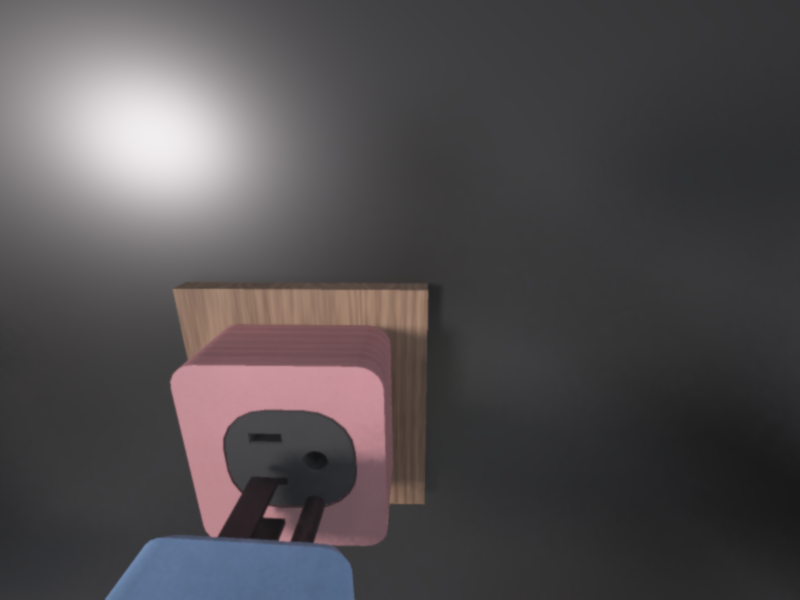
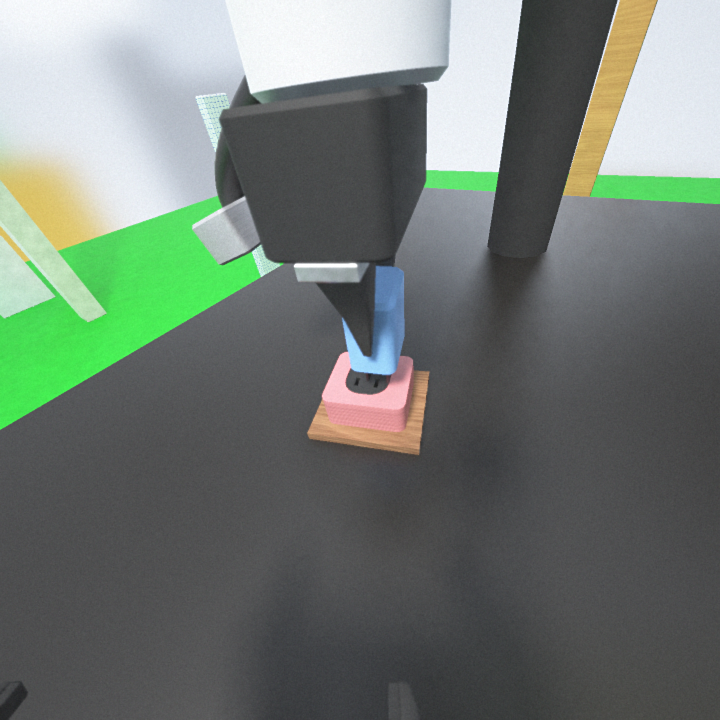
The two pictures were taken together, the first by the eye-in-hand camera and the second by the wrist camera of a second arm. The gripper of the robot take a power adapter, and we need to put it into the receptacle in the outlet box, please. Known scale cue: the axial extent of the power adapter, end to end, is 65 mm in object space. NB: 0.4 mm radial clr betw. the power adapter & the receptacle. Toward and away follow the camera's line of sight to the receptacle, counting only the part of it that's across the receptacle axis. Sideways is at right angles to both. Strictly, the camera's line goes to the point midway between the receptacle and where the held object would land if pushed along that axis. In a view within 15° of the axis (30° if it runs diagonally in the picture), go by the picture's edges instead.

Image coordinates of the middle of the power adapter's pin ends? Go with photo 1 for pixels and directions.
(291, 500)

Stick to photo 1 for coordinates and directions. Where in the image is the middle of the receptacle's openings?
(290, 461)

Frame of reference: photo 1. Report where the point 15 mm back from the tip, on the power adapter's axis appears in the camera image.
(264, 564)

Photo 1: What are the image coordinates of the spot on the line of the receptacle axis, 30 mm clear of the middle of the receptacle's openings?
(233, 595)

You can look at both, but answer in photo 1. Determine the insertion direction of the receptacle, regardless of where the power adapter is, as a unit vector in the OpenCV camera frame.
[0.02, -0.34, 0.94]

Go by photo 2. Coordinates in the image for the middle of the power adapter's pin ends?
(380, 373)

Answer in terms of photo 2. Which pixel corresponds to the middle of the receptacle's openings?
(368, 376)

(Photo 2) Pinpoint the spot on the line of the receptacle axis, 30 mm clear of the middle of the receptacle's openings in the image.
(363, 340)

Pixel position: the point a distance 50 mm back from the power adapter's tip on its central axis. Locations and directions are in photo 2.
(375, 307)

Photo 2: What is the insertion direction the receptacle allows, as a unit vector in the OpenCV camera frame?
[0.09, 0.73, 0.67]

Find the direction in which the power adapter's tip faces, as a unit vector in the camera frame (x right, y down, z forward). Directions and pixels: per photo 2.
[0.07, 0.70, 0.71]

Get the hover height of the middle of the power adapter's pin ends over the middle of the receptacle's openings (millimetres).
3.6 mm

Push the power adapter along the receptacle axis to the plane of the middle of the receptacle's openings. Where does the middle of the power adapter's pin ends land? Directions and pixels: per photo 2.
(380, 377)

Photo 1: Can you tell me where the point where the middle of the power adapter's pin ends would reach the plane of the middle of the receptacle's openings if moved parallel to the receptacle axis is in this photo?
(295, 488)

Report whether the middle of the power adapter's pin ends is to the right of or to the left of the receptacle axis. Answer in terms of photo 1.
Right

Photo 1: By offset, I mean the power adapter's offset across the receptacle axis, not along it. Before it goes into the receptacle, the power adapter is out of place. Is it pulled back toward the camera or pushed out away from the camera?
Pushed out

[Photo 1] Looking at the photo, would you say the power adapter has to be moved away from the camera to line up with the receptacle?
No

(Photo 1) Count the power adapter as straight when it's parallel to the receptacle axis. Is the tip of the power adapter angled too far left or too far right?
Too far right

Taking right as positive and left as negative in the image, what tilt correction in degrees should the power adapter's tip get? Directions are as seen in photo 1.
-2°

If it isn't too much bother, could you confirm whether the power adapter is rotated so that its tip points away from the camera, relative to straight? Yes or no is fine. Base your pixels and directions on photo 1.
No
